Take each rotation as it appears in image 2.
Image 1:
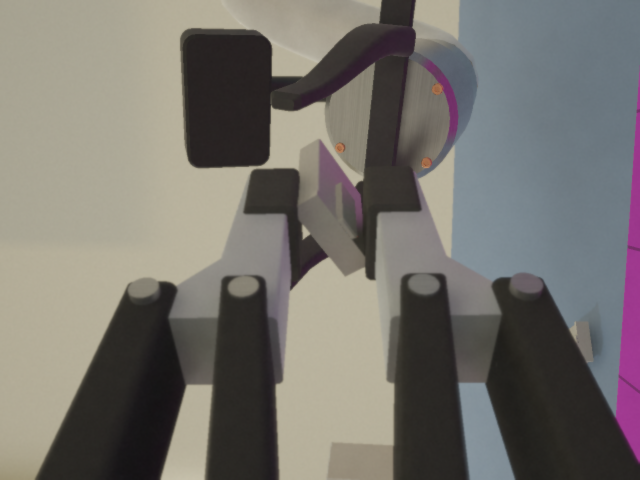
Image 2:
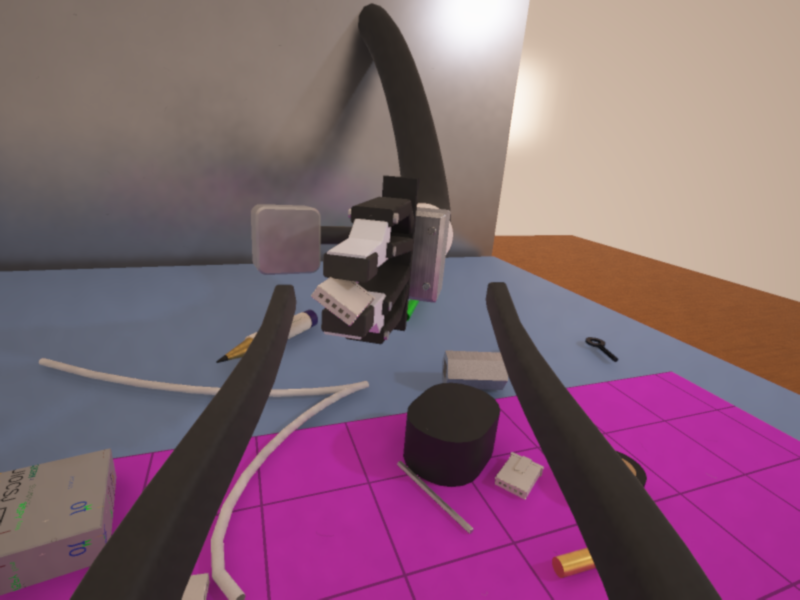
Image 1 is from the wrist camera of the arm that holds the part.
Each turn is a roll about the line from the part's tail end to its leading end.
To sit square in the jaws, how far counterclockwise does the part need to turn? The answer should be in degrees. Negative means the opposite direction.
+32

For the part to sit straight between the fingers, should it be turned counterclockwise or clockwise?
counterclockwise
